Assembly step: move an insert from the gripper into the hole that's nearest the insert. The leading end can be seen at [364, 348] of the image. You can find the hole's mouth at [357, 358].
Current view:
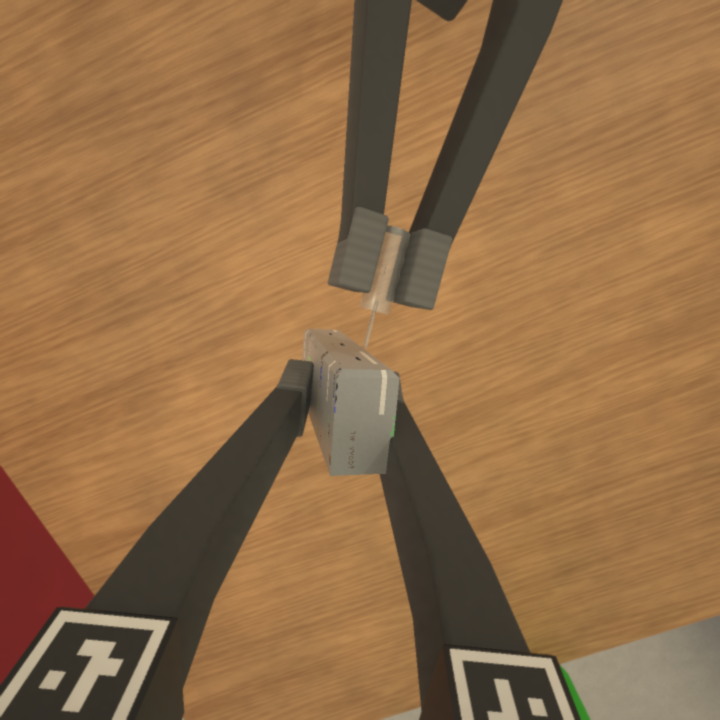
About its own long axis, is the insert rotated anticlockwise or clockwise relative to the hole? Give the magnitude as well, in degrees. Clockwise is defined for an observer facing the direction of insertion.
Hard to tell from this view: somewhere between 29° clockwise and 3° anticlockwise. I'd look again from closer, or from another side.
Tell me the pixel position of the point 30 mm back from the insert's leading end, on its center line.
[390, 249]
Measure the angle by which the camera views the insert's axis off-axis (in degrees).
85°
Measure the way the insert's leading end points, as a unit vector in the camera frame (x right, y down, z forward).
[-0.25, 0.96, 0.11]
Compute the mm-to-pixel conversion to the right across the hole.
3.4
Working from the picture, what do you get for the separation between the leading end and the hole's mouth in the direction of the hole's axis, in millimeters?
3.0 mm
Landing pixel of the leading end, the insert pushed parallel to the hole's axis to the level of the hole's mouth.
[364, 357]
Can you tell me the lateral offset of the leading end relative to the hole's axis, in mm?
3.1 mm
